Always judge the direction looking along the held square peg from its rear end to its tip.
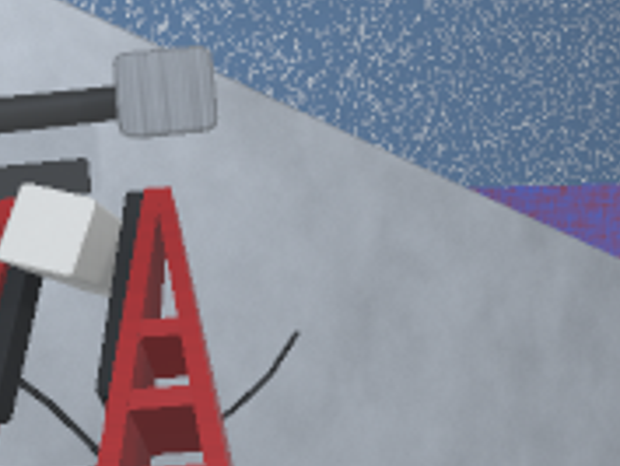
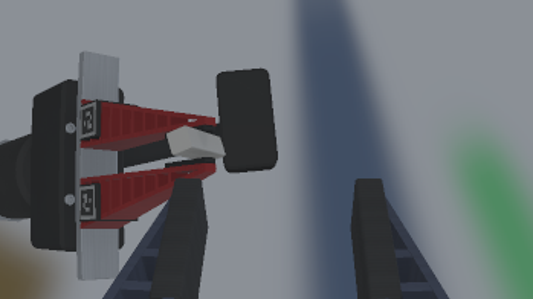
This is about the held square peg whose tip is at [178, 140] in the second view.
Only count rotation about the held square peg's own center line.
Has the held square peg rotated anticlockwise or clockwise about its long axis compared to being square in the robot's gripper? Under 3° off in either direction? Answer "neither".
clockwise
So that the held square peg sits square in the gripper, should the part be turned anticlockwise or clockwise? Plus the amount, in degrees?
anticlockwise, 17°
